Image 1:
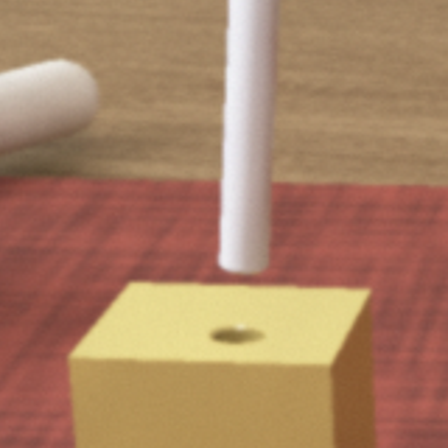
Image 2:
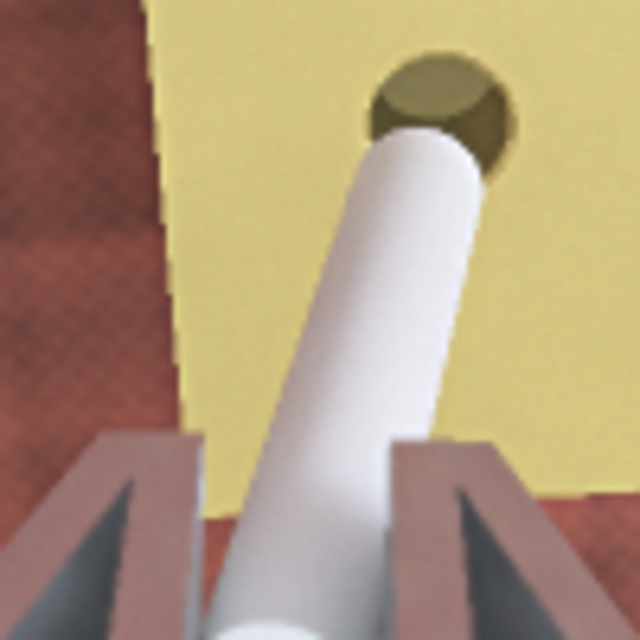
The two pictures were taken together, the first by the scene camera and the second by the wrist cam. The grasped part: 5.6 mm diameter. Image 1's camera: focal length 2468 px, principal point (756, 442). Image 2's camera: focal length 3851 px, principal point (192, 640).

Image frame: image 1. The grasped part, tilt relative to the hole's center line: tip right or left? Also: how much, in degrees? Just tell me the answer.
left, 5°
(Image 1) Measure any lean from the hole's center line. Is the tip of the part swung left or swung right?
It's swung left.
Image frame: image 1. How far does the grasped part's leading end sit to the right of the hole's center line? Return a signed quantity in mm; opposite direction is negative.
+1.0
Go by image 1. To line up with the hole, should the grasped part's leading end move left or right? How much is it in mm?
left, 1.0 mm
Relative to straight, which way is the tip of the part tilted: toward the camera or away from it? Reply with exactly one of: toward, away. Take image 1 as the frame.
away
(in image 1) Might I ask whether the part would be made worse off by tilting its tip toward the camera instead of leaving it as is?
No
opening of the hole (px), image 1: (239, 334)
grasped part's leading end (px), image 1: (244, 267)
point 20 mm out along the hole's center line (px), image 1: (230, 172)
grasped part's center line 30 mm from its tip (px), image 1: (254, 21)
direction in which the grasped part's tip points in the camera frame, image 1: [-0.12, 0.91, 0.40]
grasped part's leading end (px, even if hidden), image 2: (418, 187)
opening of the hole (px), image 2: (438, 127)
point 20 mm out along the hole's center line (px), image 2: (449, 280)
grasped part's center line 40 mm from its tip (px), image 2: (320, 534)
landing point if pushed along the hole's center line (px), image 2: (415, 126)
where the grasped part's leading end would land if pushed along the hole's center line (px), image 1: (247, 334)
